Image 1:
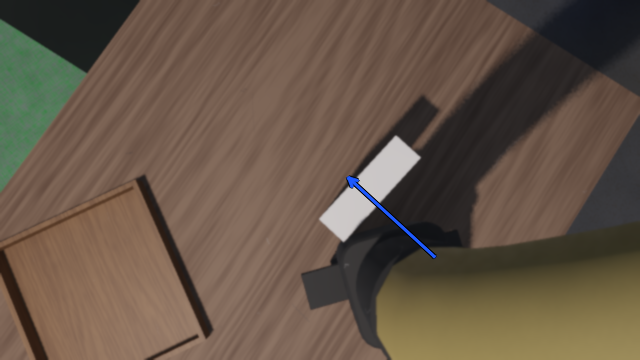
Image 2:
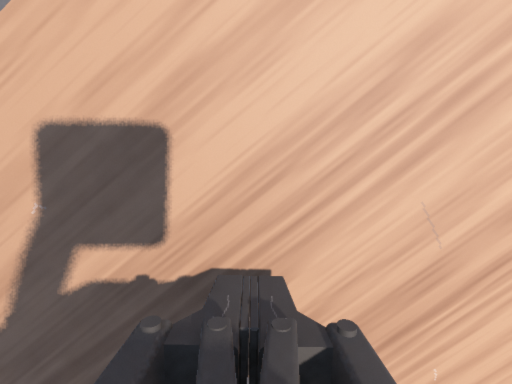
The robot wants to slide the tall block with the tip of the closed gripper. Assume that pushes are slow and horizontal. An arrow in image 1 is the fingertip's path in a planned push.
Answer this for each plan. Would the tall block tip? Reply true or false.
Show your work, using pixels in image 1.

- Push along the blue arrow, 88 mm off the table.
Center of mass: [360, 194]
Path: [434, 256] to [348, 178]
The push is 88 mm up, and the edge of the base is 9 mm past the center of mass.
Tipping takes table friction over about 0.1, and most tables have more.
Answer: true
